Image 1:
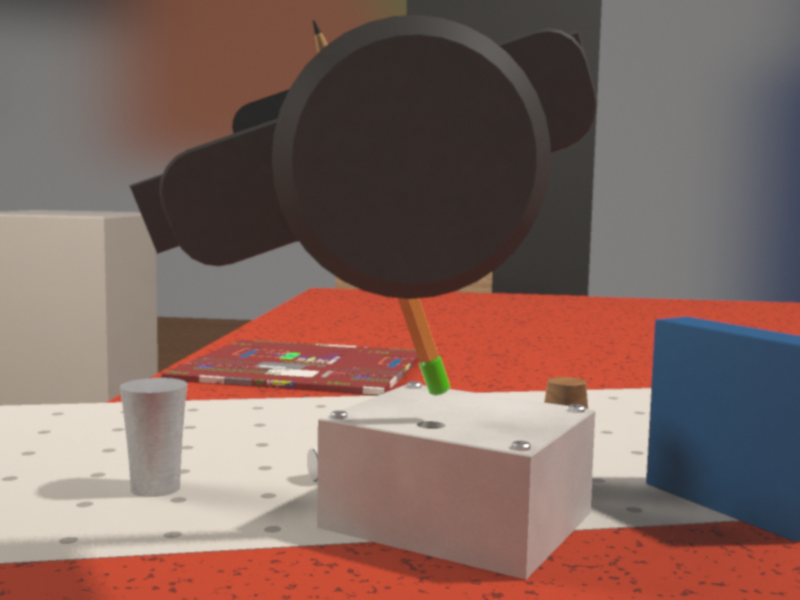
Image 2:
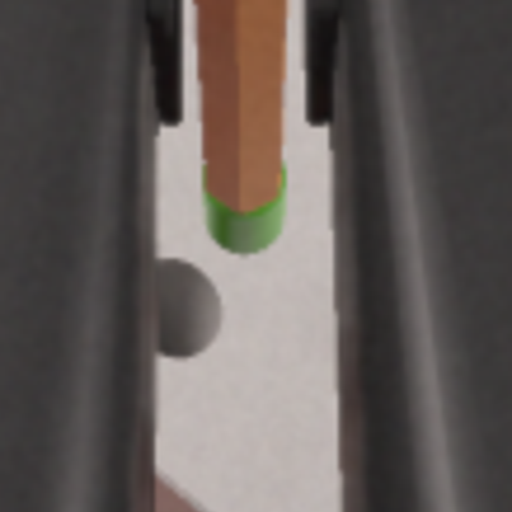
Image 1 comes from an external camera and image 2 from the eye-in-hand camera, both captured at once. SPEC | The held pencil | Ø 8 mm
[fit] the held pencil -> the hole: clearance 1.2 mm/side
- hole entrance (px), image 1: (431, 425)
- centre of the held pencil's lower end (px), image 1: (440, 392)
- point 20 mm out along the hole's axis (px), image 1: (432, 369)
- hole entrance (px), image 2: (174, 307)
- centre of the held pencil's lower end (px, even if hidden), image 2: (244, 217)
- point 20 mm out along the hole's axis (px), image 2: (241, 237)
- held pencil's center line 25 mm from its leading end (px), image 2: (243, 130)
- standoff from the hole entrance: 10.4 mm
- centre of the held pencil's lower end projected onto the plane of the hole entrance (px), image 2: (210, 254)
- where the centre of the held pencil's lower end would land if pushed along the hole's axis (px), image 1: (439, 420)

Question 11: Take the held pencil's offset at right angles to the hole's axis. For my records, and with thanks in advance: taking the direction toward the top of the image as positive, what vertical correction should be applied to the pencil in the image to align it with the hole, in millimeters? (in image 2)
-6.0 mm

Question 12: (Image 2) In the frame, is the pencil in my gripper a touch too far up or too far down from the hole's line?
up

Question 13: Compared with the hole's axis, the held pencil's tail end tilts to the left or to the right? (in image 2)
left

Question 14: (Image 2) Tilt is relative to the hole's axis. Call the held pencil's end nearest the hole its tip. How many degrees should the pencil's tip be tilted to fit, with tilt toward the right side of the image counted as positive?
-20°

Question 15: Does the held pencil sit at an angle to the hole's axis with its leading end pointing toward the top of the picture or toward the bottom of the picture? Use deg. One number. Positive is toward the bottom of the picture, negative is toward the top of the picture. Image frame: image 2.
-4

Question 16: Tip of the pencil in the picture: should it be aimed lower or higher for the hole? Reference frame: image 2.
lower
